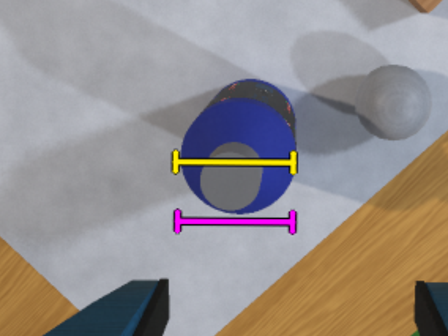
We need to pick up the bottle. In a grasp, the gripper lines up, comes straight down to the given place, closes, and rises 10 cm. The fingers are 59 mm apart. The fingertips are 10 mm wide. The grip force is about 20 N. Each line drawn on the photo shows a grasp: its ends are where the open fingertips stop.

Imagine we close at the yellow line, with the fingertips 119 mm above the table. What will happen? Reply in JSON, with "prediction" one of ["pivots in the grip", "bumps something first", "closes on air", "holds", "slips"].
{"prediction": "holds"}
